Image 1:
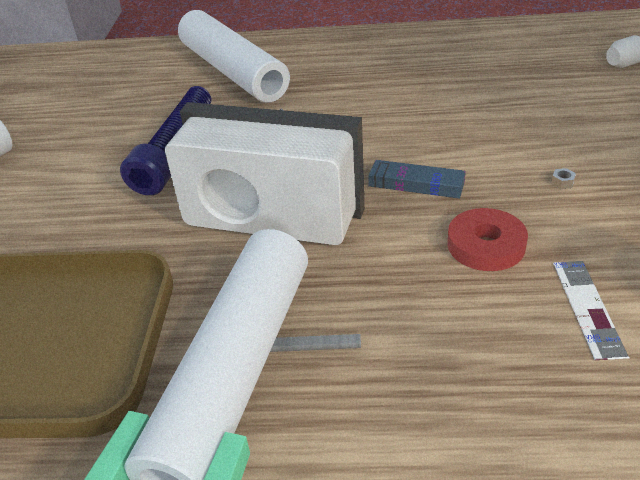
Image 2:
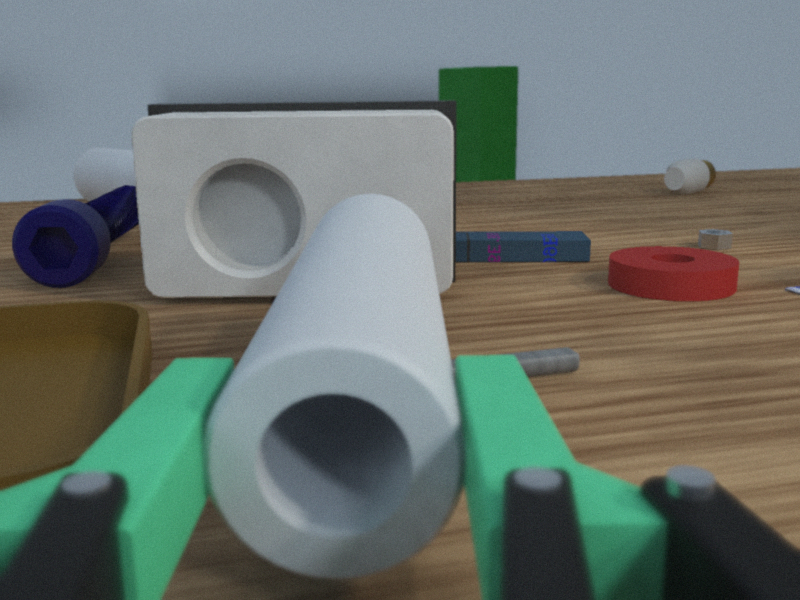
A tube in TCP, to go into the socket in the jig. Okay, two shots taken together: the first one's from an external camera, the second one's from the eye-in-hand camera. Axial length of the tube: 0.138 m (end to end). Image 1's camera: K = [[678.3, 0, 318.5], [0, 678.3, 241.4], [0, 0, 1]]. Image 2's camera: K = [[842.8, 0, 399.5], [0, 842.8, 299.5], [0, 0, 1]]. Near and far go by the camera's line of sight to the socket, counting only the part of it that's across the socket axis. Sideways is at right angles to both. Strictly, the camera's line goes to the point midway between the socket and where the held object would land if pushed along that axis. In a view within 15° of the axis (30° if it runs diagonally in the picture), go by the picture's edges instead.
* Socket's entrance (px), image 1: [228, 197]
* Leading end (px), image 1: [277, 254]
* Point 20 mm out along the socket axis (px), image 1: [215, 218]
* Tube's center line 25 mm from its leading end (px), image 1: [261, 286]
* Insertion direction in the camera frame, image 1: [0.28, -0.64, 0.72]
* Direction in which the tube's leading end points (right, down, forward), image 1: [0.28, -0.64, 0.72]
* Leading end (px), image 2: [370, 253]
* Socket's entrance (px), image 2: [245, 219]
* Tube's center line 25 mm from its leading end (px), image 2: [367, 273]
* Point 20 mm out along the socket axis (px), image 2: [234, 229]
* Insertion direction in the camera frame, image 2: [0.00, -0.25, 0.97]
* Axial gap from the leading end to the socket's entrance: 37 mm
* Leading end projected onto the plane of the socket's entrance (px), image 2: [374, 230]
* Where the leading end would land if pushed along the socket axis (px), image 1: [298, 211]

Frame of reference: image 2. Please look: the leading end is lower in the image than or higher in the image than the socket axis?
Lower
